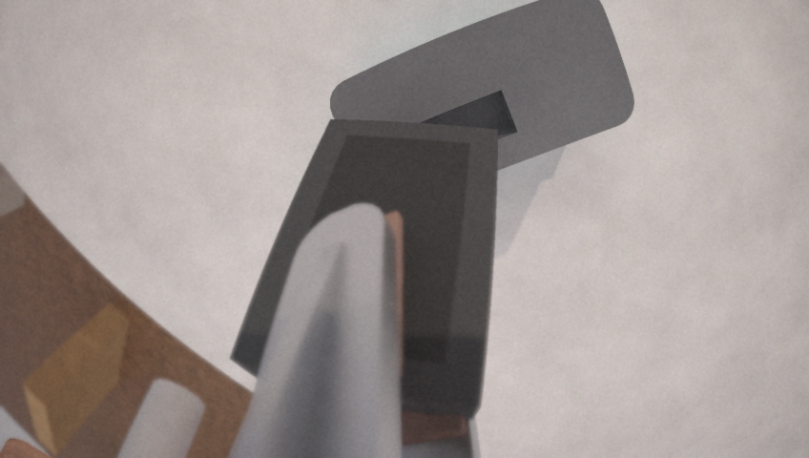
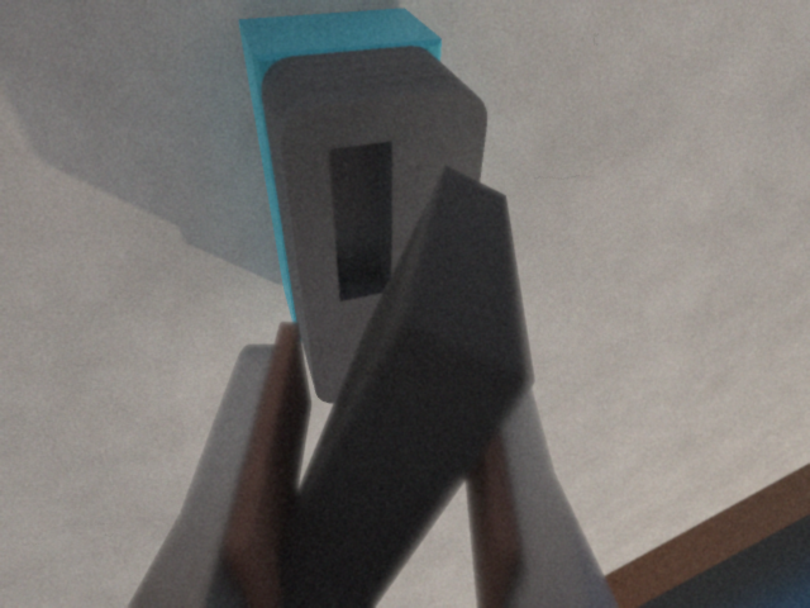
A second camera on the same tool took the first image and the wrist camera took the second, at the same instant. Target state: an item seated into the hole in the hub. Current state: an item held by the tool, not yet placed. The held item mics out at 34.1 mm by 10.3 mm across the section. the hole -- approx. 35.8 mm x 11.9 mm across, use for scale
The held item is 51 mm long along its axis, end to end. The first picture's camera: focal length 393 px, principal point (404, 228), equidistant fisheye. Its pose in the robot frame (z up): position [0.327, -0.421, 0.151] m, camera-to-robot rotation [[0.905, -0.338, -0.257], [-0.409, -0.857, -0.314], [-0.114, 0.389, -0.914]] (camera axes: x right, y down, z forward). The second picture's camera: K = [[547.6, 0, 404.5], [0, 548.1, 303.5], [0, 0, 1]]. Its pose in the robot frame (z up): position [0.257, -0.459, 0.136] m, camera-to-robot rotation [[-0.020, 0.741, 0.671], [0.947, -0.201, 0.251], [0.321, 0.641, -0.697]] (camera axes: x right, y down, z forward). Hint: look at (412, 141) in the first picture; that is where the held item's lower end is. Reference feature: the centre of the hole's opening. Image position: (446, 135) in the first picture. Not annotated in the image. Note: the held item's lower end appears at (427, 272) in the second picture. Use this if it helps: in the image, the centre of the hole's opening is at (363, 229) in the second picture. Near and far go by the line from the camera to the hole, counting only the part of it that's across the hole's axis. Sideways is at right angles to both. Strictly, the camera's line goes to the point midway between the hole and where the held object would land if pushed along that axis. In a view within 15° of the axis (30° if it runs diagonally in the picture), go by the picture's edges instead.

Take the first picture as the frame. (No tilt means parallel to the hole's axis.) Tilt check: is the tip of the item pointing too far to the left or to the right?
right
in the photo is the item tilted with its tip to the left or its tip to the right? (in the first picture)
right
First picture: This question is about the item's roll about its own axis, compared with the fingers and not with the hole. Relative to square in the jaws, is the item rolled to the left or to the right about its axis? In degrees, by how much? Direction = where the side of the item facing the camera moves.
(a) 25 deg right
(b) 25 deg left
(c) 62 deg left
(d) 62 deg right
a
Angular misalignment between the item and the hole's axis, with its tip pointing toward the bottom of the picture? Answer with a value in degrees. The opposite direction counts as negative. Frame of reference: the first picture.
-30
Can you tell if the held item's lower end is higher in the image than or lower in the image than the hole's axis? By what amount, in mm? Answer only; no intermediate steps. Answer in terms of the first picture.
Higher, 2.3 mm
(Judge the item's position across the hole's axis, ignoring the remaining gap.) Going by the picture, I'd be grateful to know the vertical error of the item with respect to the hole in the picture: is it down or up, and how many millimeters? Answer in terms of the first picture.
Up, 2.3 mm
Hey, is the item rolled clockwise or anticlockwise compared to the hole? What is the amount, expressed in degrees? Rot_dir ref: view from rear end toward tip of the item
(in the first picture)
Clockwise, 25 deg
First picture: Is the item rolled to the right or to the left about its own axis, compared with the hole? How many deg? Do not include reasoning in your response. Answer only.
Right, 25 deg
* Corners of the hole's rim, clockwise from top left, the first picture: (376, 141), (501, 89), (517, 132), (394, 180)
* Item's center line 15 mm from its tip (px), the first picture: (399, 195)
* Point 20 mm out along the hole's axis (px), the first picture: (445, 150)
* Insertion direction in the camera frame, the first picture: [0.11, -0.39, 0.91]
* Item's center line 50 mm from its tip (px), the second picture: (374, 496)
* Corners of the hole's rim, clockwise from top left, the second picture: (327, 149), (392, 140), (391, 291), (339, 301)
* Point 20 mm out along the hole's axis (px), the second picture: (394, 291)
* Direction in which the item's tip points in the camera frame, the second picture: [0.13, -0.43, 0.89]
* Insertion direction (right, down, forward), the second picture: [-0.32, -0.64, 0.70]
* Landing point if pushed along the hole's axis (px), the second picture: (386, 202)
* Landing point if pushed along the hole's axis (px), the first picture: (421, 126)
